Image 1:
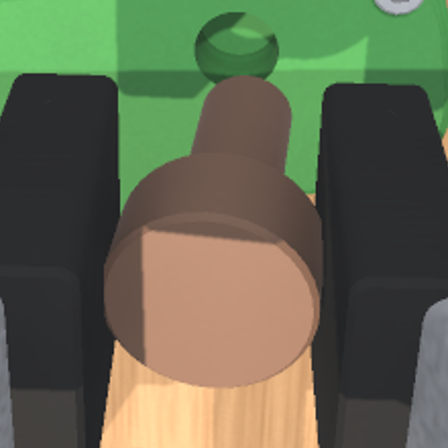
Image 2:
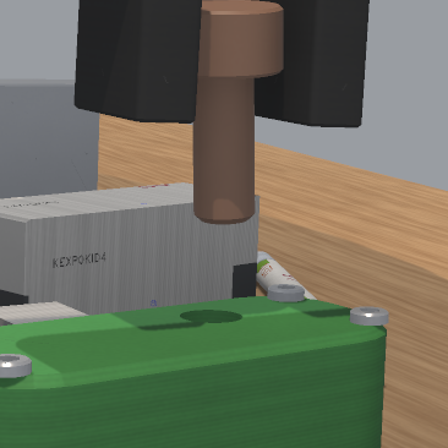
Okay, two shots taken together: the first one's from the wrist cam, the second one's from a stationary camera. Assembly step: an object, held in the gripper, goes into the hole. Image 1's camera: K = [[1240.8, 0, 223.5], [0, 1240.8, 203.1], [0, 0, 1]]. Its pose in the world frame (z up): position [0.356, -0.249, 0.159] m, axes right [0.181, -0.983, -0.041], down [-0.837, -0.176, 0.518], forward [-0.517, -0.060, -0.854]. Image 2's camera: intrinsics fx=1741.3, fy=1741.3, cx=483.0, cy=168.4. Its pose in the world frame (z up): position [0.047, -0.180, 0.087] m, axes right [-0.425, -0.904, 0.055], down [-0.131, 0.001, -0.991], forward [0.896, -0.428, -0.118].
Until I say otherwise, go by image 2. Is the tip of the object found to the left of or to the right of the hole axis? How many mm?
1.4 mm right
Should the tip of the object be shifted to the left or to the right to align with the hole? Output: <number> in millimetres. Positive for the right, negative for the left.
-1.4
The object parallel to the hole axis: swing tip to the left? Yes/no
Yes
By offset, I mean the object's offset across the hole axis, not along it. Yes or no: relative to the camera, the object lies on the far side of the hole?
Yes
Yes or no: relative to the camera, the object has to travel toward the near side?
Yes
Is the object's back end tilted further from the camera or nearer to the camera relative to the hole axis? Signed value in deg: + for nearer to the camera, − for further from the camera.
+4
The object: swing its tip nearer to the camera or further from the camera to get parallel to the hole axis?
Nearer
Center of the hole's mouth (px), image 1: (236,51)
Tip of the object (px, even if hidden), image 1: (247,111)
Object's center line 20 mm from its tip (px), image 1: (225,221)
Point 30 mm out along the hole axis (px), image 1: (225,186)
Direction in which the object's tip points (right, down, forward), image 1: [0.11, -0.55, 0.83]
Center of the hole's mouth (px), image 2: (211,316)
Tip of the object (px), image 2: (224,219)
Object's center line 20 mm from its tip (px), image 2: (223,88)
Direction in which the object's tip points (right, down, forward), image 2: [-0.02, 0.98, 0.19]
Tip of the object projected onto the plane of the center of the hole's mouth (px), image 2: (220,315)
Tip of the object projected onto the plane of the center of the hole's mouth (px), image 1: (251,51)
